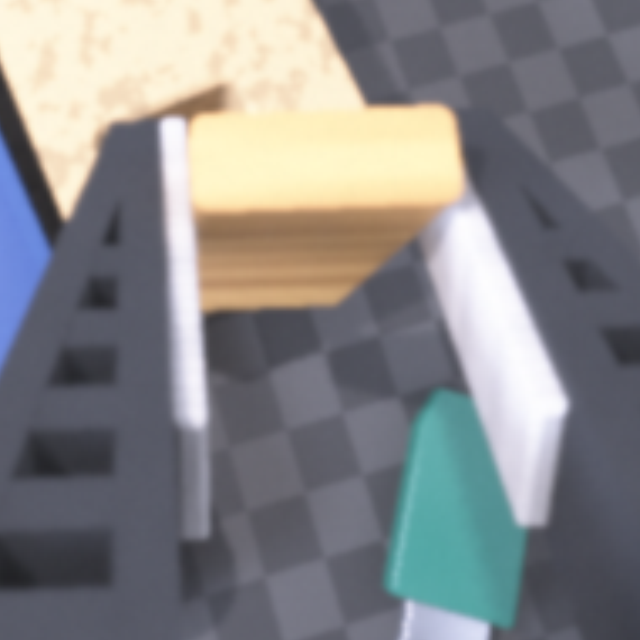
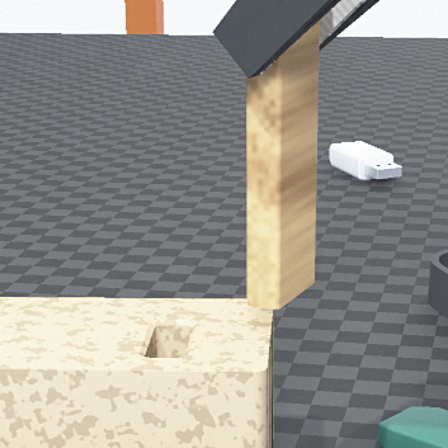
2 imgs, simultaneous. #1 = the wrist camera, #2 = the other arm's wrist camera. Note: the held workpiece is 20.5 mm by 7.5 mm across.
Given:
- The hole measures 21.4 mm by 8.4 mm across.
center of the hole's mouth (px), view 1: (175, 131)
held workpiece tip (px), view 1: (260, 277)
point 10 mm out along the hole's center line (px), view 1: (176, 113)
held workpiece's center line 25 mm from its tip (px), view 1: (277, 245)
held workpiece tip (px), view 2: (281, 293)
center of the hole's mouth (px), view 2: (168, 338)
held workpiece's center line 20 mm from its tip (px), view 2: (282, 198)
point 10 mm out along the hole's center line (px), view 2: (167, 293)
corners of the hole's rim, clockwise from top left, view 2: (155, 321), (192, 321), (183, 356), (143, 355)
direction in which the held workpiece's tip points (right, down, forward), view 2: [0.02, 0.89, 0.45]
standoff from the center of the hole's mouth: 10 mm
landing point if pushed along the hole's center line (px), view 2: (281, 337)
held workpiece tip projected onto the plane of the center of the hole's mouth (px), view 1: (255, 287)

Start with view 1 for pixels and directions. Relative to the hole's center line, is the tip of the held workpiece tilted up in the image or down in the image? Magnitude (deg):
0°

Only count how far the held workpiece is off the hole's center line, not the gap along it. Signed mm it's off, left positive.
-11 mm

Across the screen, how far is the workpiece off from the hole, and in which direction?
11 mm to the right

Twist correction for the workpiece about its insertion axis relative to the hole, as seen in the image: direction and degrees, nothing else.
counterclockwise 22°

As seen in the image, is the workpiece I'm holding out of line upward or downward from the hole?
downward

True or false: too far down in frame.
True
